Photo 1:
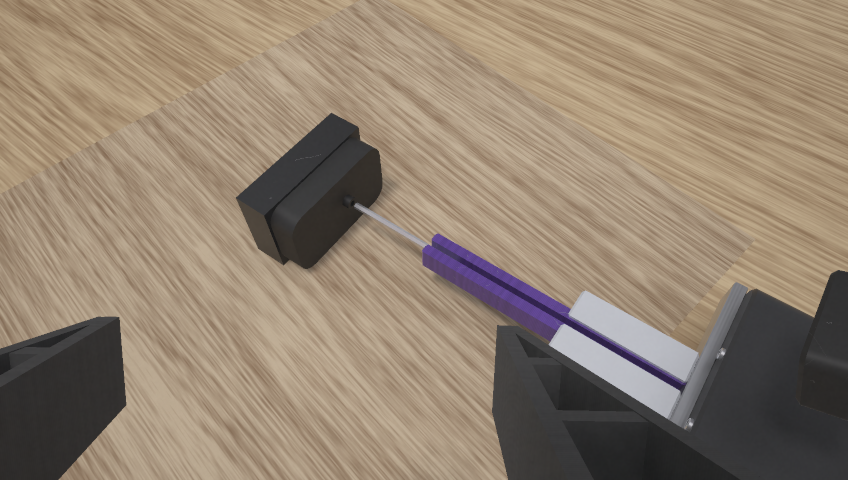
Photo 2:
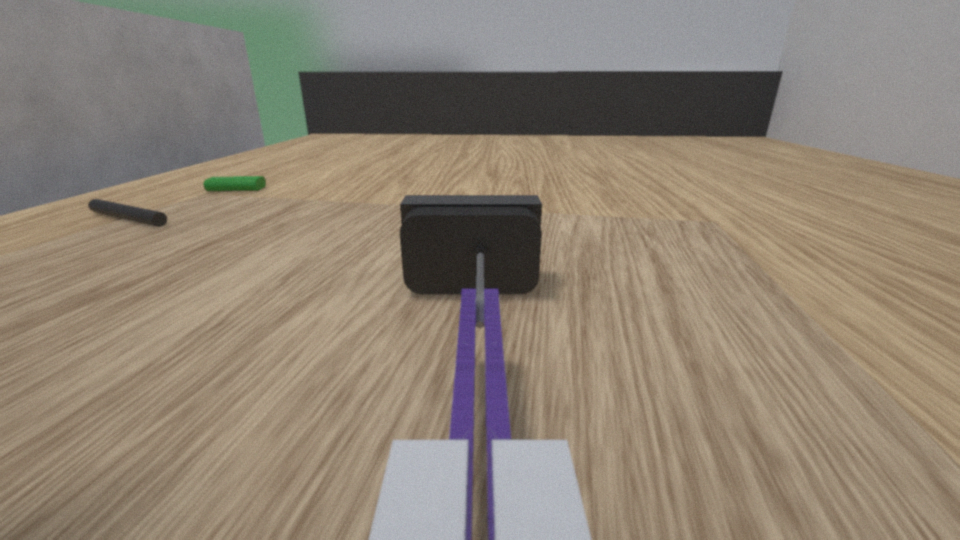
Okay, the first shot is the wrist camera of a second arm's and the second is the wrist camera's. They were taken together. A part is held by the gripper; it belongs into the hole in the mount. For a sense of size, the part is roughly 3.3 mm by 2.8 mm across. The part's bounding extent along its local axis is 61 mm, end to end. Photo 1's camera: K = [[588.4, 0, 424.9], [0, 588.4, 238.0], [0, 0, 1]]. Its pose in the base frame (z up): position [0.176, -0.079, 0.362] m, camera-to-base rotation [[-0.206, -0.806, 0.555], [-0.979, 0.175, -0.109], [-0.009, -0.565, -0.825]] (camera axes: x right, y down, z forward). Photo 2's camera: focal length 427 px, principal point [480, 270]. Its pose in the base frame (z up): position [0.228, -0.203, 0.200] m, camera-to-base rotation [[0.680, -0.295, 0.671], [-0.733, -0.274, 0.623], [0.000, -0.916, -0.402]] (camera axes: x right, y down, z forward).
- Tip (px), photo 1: [355, 205]
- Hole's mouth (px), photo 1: [352, 203]
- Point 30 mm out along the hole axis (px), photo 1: [400, 231]
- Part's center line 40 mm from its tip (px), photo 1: [420, 243]
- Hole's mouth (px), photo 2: [480, 254]
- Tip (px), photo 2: [480, 255]
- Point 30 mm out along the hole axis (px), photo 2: [480, 282]
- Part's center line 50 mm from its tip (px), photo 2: [480, 309]
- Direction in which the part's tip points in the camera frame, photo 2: [0.00, -0.40, 0.92]
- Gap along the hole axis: 2.2 mm
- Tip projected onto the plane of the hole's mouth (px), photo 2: [480, 254]
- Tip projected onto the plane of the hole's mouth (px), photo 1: [352, 203]
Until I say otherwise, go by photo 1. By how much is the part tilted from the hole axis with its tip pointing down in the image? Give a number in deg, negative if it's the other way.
0
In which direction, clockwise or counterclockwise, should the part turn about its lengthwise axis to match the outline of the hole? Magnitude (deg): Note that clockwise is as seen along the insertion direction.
Unclear from this view: somewhere between 19° clockwise and 17° counterclockwise. I'd look again from closer, or from another side.
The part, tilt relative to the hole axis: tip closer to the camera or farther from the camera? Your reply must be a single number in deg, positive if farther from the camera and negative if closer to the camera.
0
